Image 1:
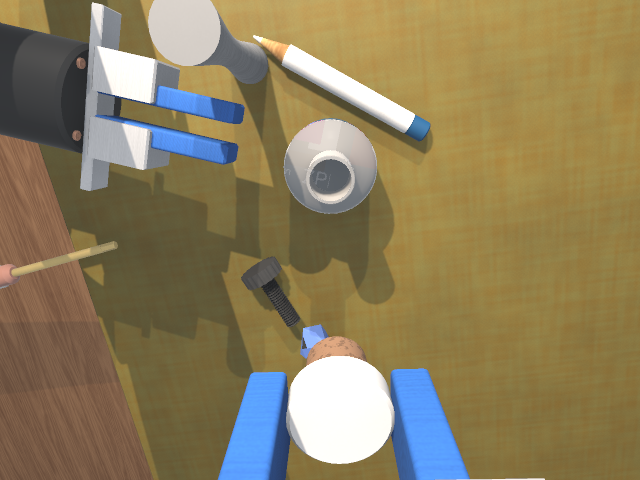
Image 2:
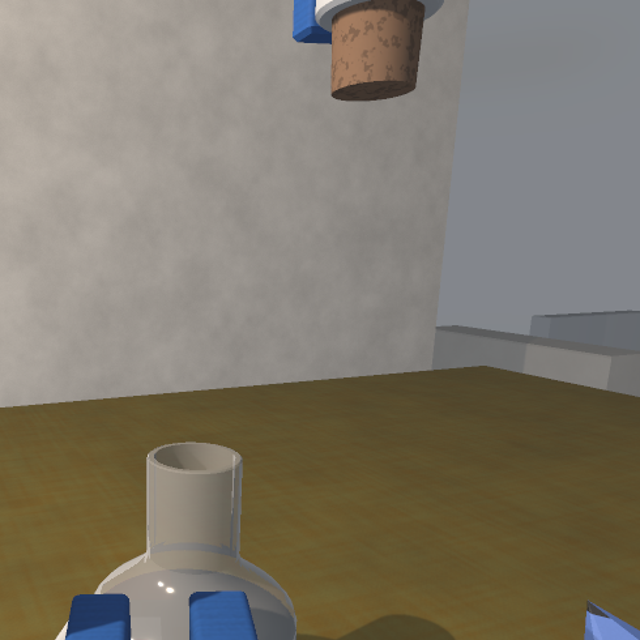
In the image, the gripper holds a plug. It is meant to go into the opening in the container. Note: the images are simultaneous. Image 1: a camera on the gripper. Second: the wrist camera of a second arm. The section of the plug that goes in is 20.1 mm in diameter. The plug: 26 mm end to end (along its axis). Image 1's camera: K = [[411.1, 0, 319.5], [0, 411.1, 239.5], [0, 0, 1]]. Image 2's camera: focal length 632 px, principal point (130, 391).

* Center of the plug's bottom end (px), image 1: (336, 362)
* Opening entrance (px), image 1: (330, 180)
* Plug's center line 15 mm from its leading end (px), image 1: (338, 394)
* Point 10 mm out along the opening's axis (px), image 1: (330, 184)
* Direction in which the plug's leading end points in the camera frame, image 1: [0.00, -0.30, 0.95]
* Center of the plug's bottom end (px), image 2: (372, 91)
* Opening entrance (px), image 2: (194, 456)
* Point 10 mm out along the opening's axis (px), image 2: (195, 418)
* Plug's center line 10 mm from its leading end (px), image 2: (375, 46)
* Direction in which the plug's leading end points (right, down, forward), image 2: [0.01, 0.98, 0.20]
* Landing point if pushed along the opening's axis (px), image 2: (346, 443)
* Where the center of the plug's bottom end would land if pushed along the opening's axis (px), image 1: (333, 263)

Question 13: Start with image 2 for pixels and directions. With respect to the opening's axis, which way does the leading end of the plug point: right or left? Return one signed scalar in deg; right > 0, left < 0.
0.6

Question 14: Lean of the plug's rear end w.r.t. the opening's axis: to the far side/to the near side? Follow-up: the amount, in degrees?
1.3° to the far side

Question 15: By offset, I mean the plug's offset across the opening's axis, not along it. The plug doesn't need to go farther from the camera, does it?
No, it doesn't.

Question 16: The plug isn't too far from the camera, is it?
Yes, it is.

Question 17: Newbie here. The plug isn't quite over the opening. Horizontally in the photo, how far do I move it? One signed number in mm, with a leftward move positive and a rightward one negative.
+39 mm
